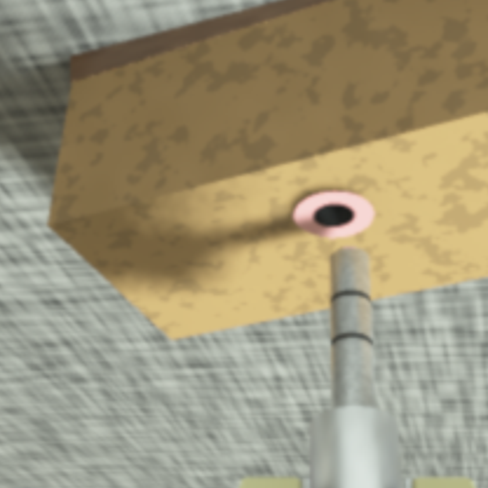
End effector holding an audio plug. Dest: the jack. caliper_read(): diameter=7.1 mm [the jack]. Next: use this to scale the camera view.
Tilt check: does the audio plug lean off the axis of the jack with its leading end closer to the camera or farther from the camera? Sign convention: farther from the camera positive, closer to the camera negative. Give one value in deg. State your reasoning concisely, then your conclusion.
Leading end at (349, 254)
30 mm back along its center line: (353, 426)
If it were straight, that would be at (357, 431)
The difference has a component of 4.9 px closer to the camera
At about 2.72 px/mm, that's 4.9 / 2.72 = 1.8 mm
Its rear end leans asin(1.8 / 30) = 3° that way, so its leading end points farther from the camera
Answer: 3
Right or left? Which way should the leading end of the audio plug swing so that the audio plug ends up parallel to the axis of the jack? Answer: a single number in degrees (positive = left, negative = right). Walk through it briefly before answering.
Leading end at (349, 254)
30 mm back along its center line: (353, 426)
If it were straight, that would be at (357, 431)
The difference has a component of 3.7 px left
At about 7.09 px/mm, that's 3.7 / 7.09 = 0.5 mm
Its rear end leans asin(0.5 / 30) = 1° that way, so its leading end points right
Answer: 1
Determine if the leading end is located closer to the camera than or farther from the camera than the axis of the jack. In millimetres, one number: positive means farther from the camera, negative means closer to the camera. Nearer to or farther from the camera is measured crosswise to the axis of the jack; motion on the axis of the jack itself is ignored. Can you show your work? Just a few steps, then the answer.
Leading end at (349, 254), jack at (334, 215)
Gap along the axis ≈ 7.1 mm
Pushed straight in, it lands at (347, 218)
Its miss has a component of 3.3 px farther from the camera
Scale that way ≈ 3.48 px/mm
Offset = 3.3 / 3.48 = 0.9 mm
Answer: 0.9
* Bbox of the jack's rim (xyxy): [312, 202, 355, 227]
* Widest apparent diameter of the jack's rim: 43 px
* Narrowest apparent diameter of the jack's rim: 25 px
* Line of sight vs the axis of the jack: 55 deg
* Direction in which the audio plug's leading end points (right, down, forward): [0.03, -0.79, 0.62]
